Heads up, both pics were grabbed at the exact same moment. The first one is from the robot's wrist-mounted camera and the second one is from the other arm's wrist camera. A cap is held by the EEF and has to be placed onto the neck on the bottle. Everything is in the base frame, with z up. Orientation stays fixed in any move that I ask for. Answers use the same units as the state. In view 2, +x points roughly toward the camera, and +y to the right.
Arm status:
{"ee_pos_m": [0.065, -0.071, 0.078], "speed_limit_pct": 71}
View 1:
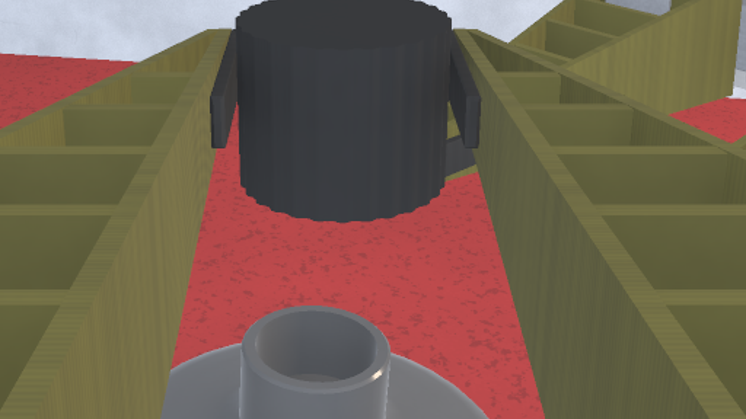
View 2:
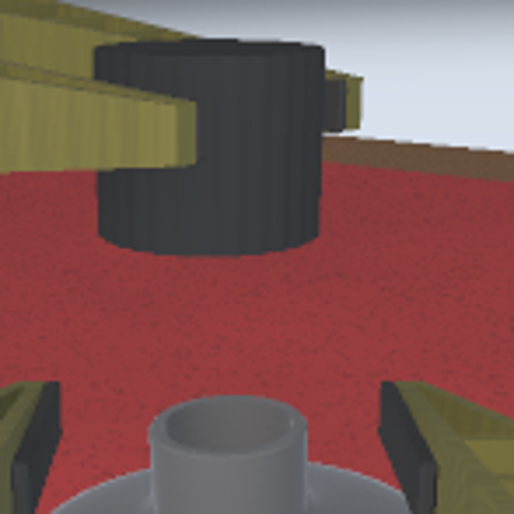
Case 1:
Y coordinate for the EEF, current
-0.071
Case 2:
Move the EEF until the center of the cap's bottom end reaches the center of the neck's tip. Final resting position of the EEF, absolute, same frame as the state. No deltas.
[0.063, -0.070, 0.051]
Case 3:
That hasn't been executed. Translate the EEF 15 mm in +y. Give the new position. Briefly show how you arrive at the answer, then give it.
Now at [0.065, -0.071, 0.078]
Move by [0.000, 0.015, 0.000]
x: 0.065 + 0.000 = 0.065
y: -0.071 + 0.015 = -0.056
z: 0.078 + 0.000 = 0.078
Final answer: [0.065, -0.056, 0.078]
